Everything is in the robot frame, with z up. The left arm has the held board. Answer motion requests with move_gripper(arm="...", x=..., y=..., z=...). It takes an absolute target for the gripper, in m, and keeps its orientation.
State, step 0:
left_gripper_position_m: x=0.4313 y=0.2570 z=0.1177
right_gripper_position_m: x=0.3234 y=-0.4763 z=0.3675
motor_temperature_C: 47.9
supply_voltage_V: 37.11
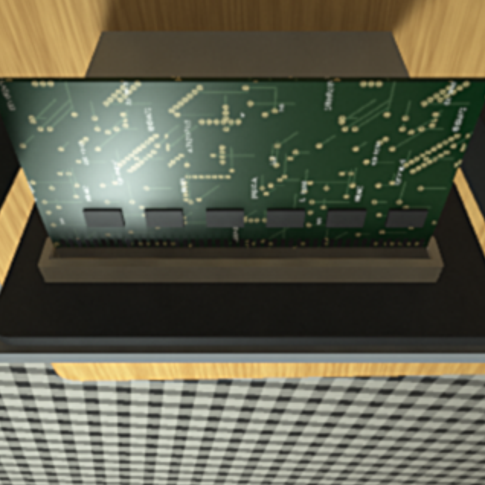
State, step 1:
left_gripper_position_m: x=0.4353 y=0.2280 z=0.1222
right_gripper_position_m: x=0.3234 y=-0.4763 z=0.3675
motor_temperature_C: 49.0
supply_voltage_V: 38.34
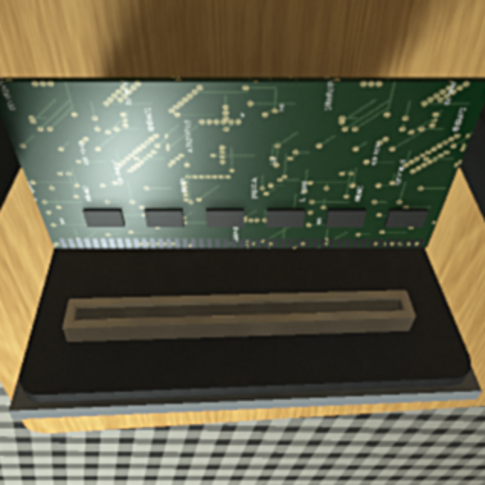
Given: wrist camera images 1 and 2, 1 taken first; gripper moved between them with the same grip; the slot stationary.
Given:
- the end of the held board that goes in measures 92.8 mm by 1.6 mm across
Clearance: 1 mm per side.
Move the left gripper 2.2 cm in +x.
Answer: move_gripper(arm="left", x=0.4573, y=0.2280, z=0.1222)
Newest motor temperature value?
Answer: 49.0 C
